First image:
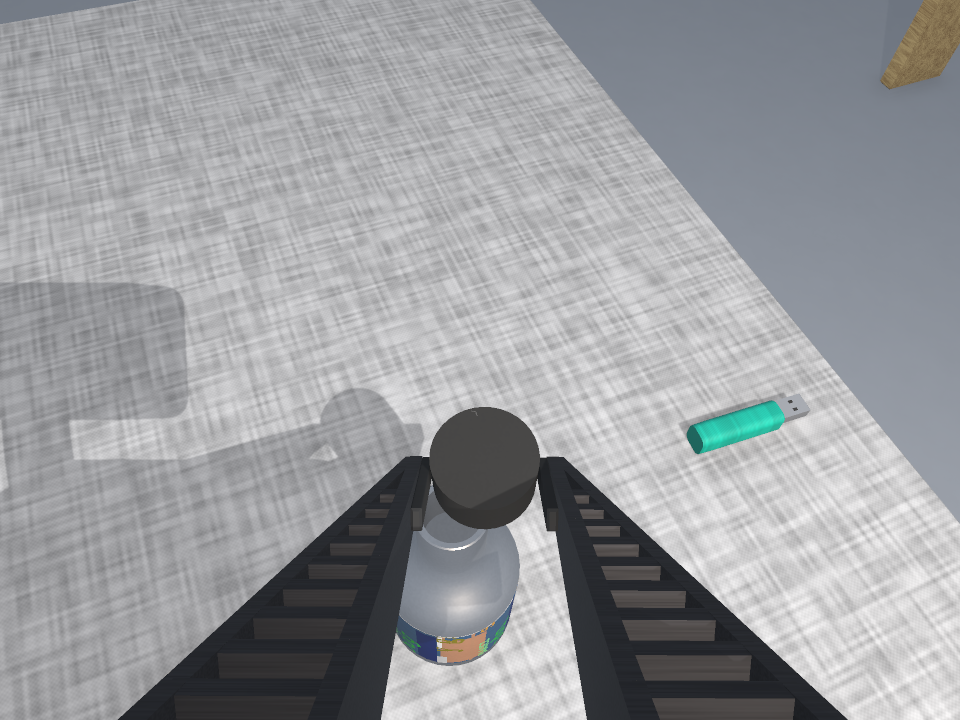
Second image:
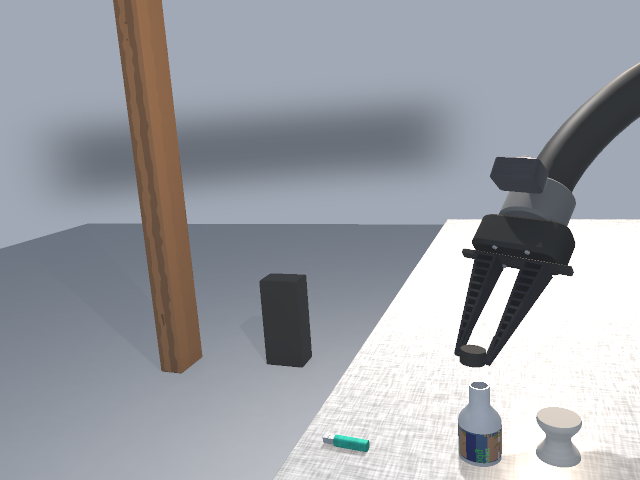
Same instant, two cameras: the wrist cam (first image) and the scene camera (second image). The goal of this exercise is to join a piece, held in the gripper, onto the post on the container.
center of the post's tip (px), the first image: (452, 513)
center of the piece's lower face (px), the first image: (484, 479)
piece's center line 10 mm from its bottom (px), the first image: (484, 462)
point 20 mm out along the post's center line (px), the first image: (452, 478)
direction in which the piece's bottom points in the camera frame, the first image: [0.00, 0.50, 0.87]
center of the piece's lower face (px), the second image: (472, 362)
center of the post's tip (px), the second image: (479, 385)
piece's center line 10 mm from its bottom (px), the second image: (472, 352)
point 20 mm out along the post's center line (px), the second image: (479, 365)
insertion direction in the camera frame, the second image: [0.07, 0.98, 0.21]
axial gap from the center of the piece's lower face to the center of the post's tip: 20.8 mm
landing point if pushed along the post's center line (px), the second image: (472, 382)
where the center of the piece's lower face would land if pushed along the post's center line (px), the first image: (480, 515)
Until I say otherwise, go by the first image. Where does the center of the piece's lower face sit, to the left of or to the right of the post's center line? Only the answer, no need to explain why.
right
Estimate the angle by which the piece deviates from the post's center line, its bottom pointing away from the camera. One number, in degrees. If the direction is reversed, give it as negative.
5
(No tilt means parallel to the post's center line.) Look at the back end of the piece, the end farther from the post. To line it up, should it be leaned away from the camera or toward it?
Away
